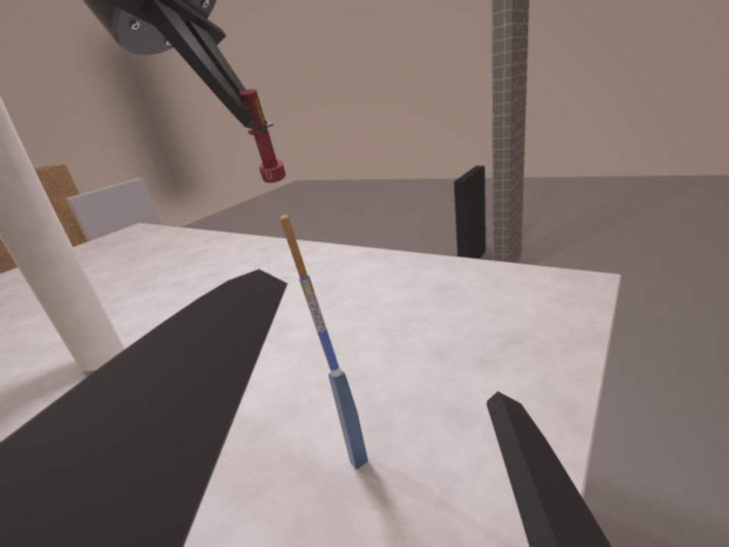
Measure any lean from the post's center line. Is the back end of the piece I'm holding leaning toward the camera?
Yes.

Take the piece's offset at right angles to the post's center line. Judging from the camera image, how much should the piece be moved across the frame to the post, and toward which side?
3 mm toward the left

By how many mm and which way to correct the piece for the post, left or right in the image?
3 mm left

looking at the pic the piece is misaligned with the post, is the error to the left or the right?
to the right
